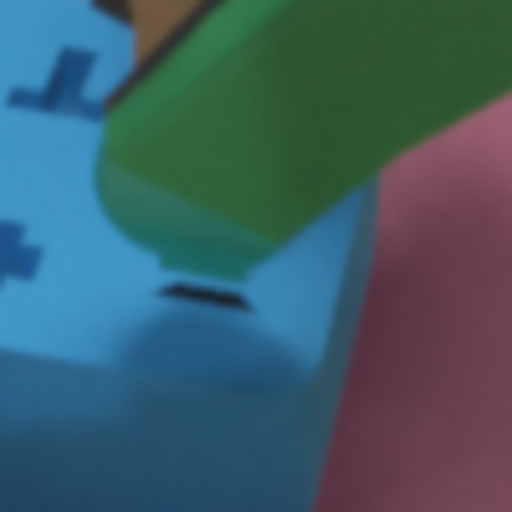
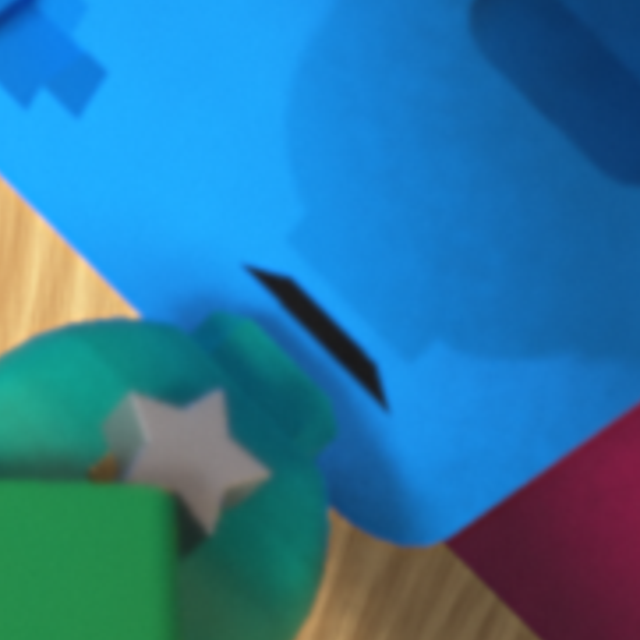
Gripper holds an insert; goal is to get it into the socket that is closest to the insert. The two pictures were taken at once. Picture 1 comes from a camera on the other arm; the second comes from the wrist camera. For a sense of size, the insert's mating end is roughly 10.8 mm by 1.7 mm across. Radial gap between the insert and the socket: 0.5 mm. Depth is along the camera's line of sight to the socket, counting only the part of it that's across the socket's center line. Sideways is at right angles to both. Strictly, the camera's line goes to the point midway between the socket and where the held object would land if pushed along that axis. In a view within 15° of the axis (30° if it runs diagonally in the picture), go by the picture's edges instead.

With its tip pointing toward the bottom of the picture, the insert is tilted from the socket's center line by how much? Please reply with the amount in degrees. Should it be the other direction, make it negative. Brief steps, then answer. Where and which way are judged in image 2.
Tip at (284,364)
10 mm back along its center line: (186,460)
If it were straight, that would be at (186,460)
The difference has a component of 0.0 px toward the top of the picture
At about 17.07 px/mm, that's 0.0 / 17.07 = 0.0 mm
Its rear end leans asin(0.0 / 10) = 0° that way
So: 0
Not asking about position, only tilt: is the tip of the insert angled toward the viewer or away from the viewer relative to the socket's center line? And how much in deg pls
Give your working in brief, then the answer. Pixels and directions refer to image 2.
If it were straight, the insert would be seen about 53° from end-on
It's seen about 53° from end-on
Its rear end leans 53 - 53 = 0°
So: 0°
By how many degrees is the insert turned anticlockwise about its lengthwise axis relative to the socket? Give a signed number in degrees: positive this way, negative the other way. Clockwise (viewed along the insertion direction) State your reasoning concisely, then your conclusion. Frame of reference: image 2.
Across its tip, its midline runs from (228,307) to (341,421)
Matched to the socket, that would run from (228,307) to (341,421)
So it's rolled about 0°
So: 0
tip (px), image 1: (204,272)
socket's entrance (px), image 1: (206,295)
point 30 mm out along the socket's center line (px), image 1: (208,112)
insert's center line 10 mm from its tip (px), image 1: (205,214)
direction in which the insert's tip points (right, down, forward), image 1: [-0.06, 0.72, 0.69]
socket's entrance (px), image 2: (324,329)
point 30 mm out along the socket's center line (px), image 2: (13,634)
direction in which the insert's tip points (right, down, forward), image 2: [0.63, -0.60, 0.49]
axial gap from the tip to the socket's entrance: 4.0 mm
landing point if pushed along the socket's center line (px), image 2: (322,327)
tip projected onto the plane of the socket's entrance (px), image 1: (204,295)
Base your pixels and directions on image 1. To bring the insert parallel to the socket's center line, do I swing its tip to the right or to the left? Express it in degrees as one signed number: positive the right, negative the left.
0
